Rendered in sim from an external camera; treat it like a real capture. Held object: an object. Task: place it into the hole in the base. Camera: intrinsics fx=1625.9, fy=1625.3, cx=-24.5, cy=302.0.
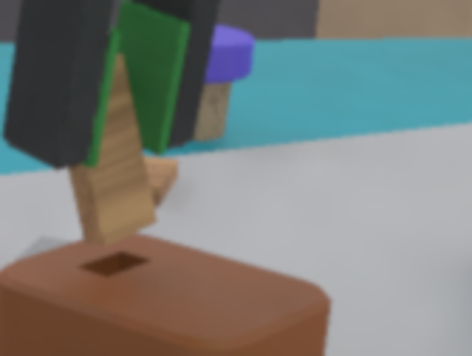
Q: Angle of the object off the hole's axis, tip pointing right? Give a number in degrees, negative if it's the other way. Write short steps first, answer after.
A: Tip at [121, 232]
10 mm back along its center line: [109, 180]
If it were straight, that would be at [125, 179]
The difference has a component of 15.6 px left
At about 5.62 px/mm, that's 15.6 / 5.62 = 2.8 mm
Its tail end leans asin(2.8 / 10) = 16° that way, so its tip points right
Answer: 16
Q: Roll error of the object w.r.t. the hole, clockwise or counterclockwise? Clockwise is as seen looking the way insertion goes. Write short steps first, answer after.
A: Across its tip, its midline runs from [93, 244] to [147, 220]
Matched to the hole, that would run from [99, 245] to [141, 220]
So it's rolled about 13° clockwise
Answer: Clockwise
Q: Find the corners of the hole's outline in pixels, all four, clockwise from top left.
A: [74, 267], [121, 250], [153, 260], [107, 277]
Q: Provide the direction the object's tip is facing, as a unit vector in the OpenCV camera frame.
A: [0.23, 0.92, 0.30]
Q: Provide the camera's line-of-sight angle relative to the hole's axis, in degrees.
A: 72 degrees
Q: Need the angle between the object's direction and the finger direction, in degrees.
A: 22 degrees
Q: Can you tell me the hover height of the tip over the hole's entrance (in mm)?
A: 6.2 mm
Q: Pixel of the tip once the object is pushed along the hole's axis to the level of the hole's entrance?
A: [118, 264]
